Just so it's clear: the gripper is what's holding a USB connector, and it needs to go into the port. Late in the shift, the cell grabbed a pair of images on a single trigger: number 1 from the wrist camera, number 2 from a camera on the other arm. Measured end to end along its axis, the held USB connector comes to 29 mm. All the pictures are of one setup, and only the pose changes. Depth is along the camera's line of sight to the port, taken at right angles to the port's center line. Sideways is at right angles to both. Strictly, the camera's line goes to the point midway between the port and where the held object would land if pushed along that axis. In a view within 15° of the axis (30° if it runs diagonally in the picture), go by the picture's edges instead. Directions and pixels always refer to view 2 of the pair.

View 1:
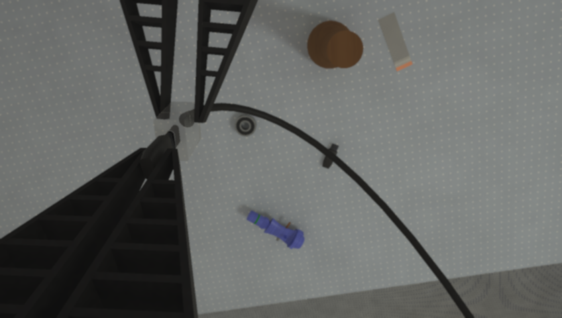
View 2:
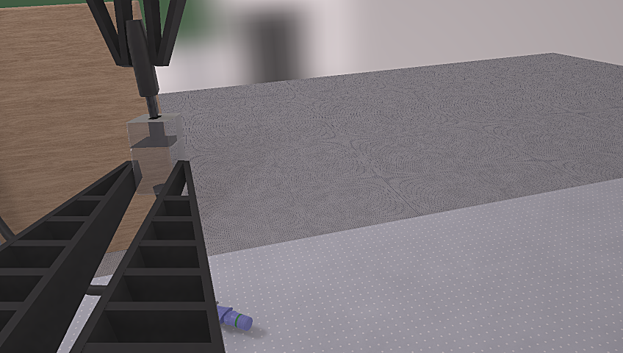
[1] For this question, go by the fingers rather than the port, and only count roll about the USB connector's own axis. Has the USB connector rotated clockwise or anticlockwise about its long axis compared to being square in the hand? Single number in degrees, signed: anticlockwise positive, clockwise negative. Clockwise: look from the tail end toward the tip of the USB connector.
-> 10.6
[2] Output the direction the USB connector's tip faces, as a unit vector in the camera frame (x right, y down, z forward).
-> [0.07, 0.92, 0.39]

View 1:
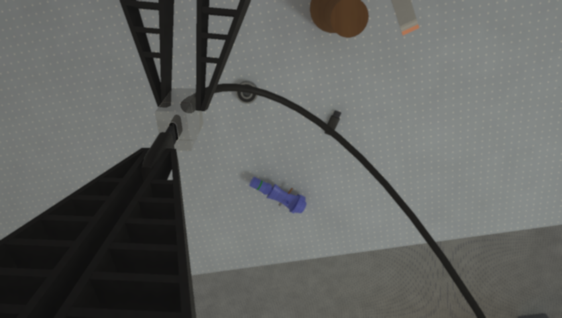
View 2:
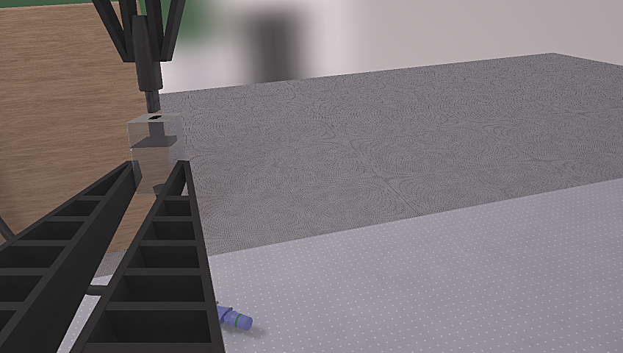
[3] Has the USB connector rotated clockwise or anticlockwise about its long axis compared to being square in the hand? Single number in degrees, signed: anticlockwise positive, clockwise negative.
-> 0.0
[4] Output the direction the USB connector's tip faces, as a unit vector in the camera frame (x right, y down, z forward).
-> [0.02, 0.96, 0.29]

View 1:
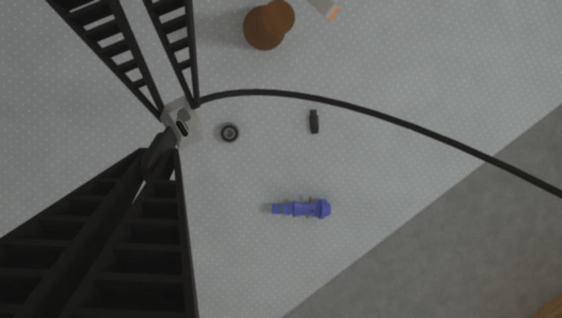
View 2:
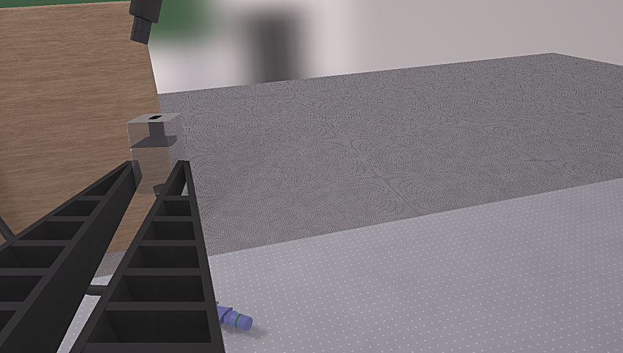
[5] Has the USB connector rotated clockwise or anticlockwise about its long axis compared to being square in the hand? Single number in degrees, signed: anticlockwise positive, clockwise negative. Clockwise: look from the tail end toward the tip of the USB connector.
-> 15.7
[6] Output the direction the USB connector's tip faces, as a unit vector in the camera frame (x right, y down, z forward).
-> [-0.27, 0.95, 0.18]
